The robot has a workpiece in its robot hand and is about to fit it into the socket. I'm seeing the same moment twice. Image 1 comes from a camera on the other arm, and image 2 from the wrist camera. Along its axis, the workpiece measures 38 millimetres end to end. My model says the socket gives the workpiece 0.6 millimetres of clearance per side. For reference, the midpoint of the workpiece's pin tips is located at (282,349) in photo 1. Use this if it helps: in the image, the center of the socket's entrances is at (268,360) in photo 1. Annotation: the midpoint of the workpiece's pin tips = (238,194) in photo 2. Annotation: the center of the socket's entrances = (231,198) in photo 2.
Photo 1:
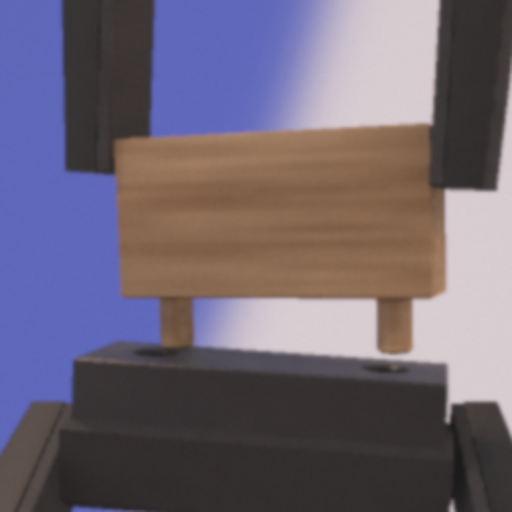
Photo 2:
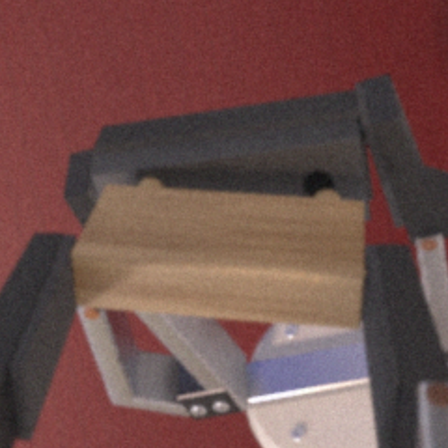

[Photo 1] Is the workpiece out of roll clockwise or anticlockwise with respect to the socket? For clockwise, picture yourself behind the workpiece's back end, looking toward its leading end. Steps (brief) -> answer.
Across its leading end, its midline runs from (163,347) to (412,352)
Matched to the socket, that would run from (153,350) to (415,348)
So it's rolled about 11° clockwise
Final answer: clockwise
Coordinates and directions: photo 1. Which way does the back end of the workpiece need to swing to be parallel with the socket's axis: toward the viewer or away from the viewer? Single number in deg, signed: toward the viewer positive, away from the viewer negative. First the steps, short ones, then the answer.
If it were straight, the workpiece would be seen about 81° from end-on
It's seen about 82° from end-on
Its back end leans 82 - 81 = 1° away from the viewer, so its leading end points toward the viewer
Final answer: 1
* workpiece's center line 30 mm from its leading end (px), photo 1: (277,180)
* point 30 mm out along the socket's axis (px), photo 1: (276,190)
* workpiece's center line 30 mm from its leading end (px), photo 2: (220,268)
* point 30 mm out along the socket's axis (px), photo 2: (223,270)
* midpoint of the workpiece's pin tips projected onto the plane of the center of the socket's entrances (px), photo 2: (239,190)
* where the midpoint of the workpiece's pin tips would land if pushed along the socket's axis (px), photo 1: (281,359)
